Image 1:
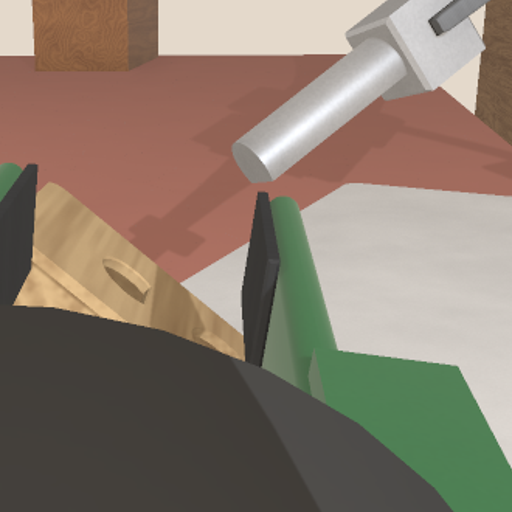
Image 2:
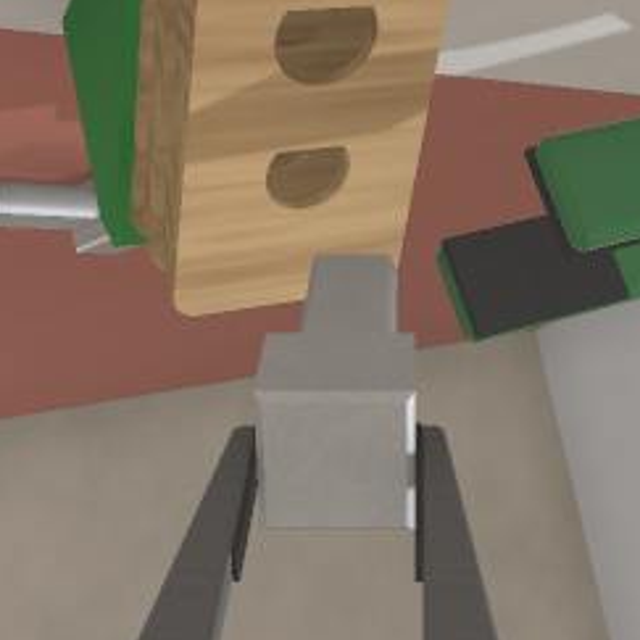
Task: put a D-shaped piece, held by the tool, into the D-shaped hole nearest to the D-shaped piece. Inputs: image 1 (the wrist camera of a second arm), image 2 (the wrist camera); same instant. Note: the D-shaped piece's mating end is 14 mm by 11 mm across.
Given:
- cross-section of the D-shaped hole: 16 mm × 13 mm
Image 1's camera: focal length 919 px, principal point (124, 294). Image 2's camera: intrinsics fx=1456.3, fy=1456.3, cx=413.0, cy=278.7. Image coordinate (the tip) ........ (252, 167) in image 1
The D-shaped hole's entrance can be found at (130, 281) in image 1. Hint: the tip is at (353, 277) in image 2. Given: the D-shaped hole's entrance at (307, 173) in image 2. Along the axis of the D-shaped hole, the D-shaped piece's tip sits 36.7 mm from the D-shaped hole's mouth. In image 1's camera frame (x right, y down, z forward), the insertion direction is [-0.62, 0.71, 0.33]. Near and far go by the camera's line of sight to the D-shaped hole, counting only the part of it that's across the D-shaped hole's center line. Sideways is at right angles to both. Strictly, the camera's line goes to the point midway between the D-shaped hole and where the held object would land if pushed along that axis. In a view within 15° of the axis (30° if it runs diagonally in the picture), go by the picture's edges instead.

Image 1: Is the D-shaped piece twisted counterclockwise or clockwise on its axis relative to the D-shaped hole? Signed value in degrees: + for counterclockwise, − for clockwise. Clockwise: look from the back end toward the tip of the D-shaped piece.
+6.2
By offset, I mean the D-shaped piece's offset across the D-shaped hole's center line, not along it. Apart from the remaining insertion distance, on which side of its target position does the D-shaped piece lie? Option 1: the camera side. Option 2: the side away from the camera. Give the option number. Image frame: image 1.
2
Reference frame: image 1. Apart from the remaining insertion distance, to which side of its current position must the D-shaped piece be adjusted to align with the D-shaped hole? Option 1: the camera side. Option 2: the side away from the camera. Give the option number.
1
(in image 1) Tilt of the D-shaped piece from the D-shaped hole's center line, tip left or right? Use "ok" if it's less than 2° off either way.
left
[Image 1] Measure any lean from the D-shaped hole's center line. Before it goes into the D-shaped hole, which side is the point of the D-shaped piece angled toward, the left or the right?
It's angled toward the left.
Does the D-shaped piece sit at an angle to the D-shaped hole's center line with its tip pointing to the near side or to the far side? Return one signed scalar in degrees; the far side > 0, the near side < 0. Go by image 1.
-28.5
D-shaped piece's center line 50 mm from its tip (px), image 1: (412, 41)
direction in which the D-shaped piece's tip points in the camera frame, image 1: [-0.77, 0.62, -0.16]
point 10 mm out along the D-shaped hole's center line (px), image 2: (328, 204)
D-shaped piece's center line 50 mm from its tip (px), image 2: (339, 428)
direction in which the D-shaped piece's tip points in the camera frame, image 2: [0.00, -0.39, 0.92]
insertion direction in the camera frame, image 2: [-0.42, -0.59, 0.69]
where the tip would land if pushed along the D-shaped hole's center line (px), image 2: (272, 156)
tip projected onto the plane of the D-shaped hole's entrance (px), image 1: (149, 284)
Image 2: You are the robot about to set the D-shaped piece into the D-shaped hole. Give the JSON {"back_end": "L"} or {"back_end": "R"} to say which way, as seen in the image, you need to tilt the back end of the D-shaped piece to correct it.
{"back_end": "R"}
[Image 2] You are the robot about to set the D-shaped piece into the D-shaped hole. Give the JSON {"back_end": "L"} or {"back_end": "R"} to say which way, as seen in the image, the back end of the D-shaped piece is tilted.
{"back_end": "L"}
